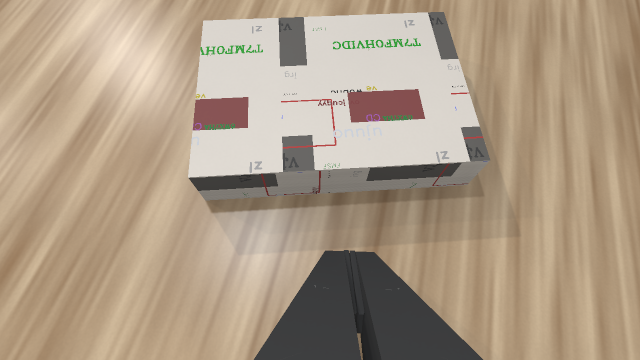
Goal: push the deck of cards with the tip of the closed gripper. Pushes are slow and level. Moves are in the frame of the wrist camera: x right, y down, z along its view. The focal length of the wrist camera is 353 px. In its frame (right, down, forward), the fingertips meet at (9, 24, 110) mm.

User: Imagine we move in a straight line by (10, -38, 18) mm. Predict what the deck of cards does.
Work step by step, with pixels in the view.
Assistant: The push goes from (348, 258) to (373, 143).
In the view, it goes mostly up.
The center of mass is at (331, 100).
The push's line passes right of the center of mass.
Pushing up, right of the center of mass, turns it counterclockwise.
Answer: It slides, and turns counterclockwise by about 10° (seen from above).

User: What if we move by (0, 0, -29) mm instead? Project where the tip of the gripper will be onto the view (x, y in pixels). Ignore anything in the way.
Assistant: (358, 286)
